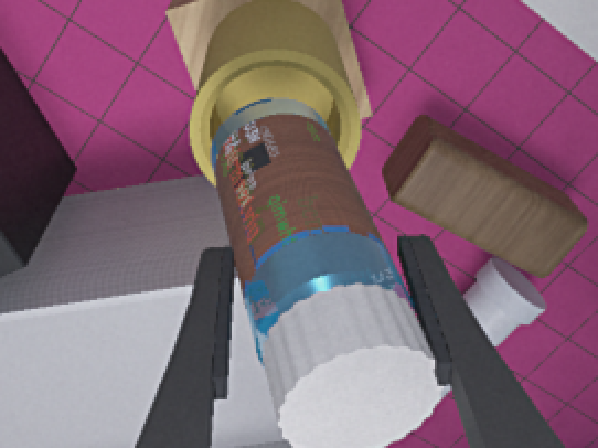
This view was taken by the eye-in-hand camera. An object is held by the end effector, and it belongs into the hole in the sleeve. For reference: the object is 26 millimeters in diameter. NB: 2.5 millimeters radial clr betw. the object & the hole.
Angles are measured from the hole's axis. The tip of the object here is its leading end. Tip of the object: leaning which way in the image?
Left
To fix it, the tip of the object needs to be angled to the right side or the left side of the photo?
It needs to be angled to the right side.
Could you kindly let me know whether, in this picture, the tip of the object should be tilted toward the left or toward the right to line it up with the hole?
The tip should be tilted toward the right.
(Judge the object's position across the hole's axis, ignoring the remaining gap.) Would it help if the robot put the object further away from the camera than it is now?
Yes
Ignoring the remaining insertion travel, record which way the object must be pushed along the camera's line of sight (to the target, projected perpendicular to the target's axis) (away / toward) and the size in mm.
Away, 2.6 mm
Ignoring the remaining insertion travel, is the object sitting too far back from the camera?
No.
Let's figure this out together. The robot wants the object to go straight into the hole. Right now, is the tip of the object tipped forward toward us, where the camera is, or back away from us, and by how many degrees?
Forward toward us, 11 degrees.
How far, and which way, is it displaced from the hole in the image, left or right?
1.5 mm left
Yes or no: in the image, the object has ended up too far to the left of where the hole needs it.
Yes
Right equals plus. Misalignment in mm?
-1.5 mm
